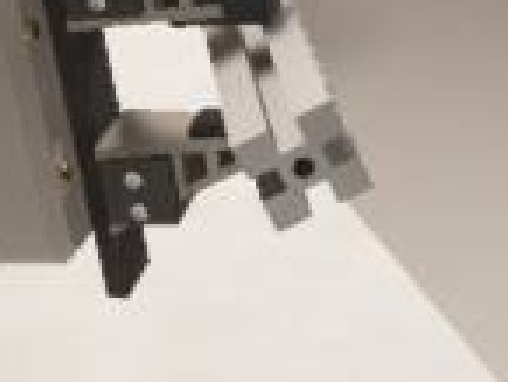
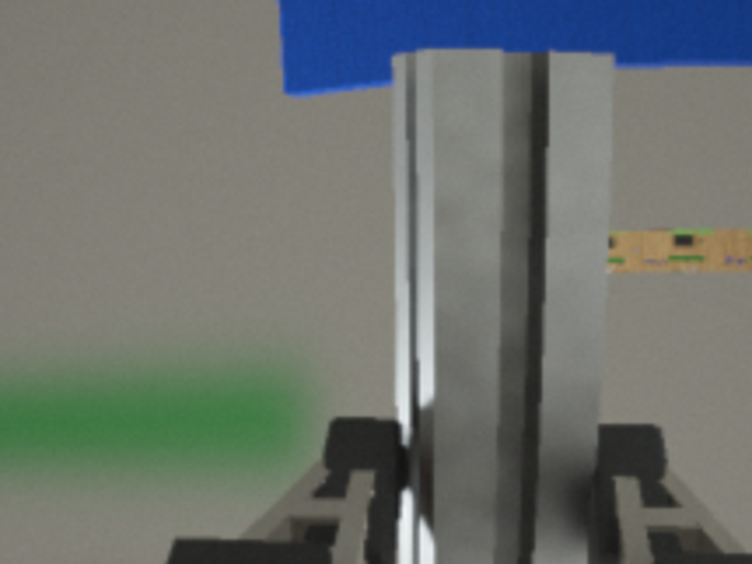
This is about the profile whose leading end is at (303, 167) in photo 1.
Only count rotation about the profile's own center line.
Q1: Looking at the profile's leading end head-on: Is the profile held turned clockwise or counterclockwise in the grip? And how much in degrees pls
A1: counterclockwise, 18°
